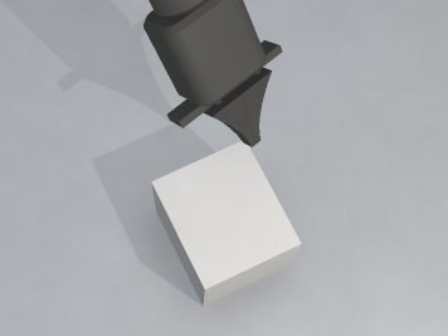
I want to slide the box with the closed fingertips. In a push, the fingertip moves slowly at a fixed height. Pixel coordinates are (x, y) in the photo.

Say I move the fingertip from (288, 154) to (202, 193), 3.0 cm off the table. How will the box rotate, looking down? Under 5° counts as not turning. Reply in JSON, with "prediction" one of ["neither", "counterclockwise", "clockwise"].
{"prediction": "counterclockwise"}
